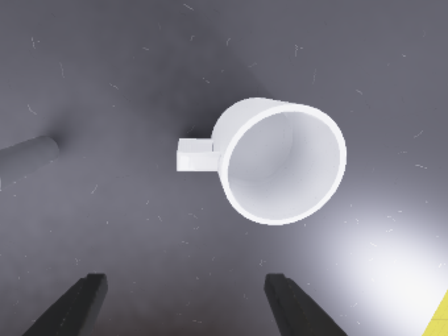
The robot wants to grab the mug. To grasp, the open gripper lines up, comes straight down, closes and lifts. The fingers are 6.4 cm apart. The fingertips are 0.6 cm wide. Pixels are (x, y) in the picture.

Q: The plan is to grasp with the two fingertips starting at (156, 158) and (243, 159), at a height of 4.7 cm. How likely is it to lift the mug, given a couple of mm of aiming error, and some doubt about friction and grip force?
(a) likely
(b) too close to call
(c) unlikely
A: a
